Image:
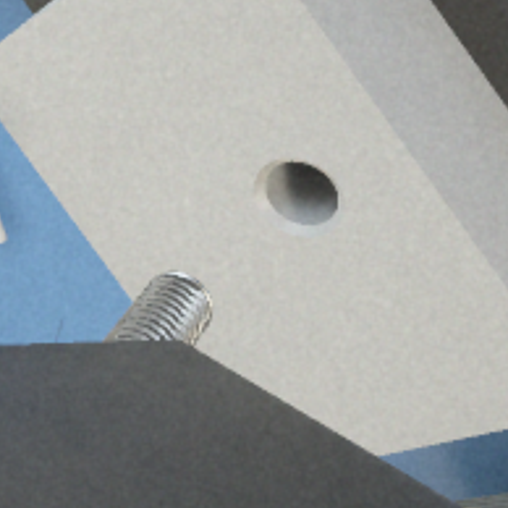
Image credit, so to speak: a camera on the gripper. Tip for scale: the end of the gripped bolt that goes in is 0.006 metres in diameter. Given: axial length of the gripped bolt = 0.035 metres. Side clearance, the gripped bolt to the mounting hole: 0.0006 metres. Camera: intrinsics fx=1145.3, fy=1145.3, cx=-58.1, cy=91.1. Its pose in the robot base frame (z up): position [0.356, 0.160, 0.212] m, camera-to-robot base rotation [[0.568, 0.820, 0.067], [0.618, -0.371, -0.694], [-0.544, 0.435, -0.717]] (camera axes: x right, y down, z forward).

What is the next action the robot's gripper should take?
Swing the gripped bolt's tail end 8 deg away from the camera, pivoting on its leading end. Shift the gripped bolt 4 mm right and 1 mm away from the camera. Then guide it straight in.
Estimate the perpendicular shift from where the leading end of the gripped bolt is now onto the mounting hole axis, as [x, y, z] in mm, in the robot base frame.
[3.5, 1.0, 0.0]
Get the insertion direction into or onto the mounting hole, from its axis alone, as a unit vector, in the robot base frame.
[0.00, 0.00, -1.00]
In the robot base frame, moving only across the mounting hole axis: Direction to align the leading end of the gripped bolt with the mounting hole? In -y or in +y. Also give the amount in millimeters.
+y, 1 mm
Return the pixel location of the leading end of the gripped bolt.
(180, 301)
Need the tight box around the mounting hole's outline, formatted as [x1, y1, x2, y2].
[262, 166, 335, 230]
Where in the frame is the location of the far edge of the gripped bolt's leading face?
(165, 324)
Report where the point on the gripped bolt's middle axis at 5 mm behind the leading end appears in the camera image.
(159, 330)
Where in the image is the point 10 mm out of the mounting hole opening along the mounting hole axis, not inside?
(263, 253)
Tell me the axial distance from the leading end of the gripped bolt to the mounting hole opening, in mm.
22 mm
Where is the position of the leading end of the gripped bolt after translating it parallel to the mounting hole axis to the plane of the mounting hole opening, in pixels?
(270, 172)
